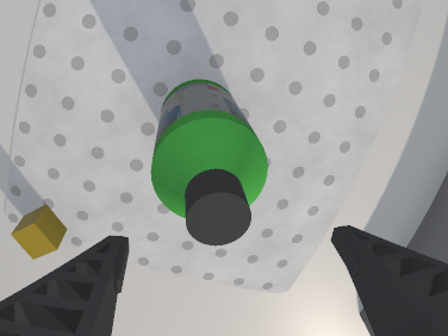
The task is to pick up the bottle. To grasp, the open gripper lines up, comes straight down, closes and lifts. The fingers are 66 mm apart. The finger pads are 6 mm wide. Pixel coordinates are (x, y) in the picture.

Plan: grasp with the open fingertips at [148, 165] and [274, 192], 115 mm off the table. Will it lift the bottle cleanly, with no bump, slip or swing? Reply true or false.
true
